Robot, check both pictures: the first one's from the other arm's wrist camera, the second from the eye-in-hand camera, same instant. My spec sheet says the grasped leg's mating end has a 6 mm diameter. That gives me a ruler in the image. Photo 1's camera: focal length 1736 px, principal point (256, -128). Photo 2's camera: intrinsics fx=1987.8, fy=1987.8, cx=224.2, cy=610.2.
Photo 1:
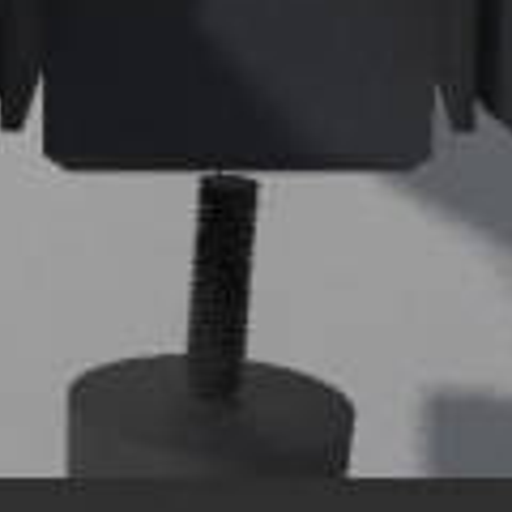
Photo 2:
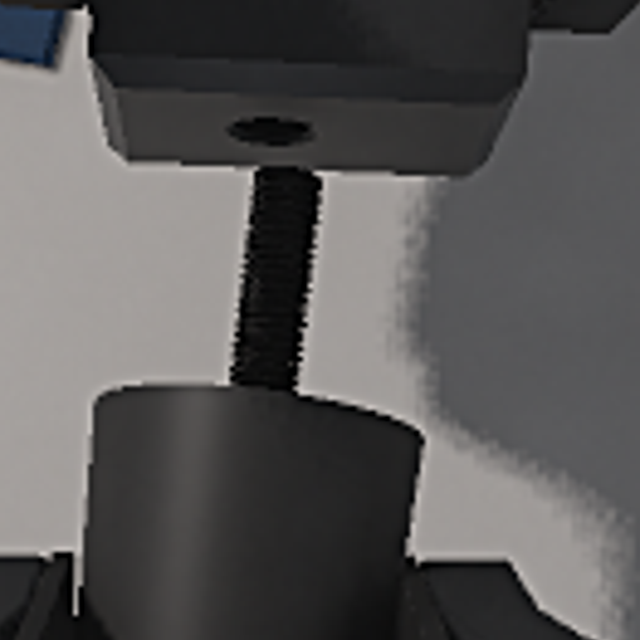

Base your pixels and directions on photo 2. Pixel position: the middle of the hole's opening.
(272, 132)
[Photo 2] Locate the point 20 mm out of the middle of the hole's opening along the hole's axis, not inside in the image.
(261, 373)
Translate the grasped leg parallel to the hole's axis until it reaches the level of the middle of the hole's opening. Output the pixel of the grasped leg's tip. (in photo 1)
(229, 144)
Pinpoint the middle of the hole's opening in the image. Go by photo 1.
(212, 146)
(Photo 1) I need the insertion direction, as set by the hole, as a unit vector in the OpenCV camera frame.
[0.01, -1.00, -0.08]
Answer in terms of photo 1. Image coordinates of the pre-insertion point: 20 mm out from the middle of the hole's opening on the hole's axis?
(211, 356)
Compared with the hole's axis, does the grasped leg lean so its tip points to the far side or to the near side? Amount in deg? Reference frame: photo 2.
3° to the far side
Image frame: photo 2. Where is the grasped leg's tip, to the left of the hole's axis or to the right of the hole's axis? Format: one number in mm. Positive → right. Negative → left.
1.5
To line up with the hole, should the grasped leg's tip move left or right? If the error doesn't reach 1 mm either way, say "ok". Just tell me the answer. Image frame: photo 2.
left
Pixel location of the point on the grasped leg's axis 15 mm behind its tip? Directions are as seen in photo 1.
(216, 339)
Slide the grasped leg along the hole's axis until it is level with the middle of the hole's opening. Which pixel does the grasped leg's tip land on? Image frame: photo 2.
(290, 135)
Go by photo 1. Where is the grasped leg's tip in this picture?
(228, 180)
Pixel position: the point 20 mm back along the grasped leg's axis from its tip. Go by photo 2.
(260, 413)
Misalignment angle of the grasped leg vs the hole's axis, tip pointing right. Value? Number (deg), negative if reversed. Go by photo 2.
4
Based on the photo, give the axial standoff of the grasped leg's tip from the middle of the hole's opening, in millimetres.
3.4
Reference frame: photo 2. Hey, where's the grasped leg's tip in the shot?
(288, 176)
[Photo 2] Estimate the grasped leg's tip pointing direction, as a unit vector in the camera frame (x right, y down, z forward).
[0.12, -0.99, 0.10]
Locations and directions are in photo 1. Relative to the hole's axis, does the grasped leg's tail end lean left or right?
left
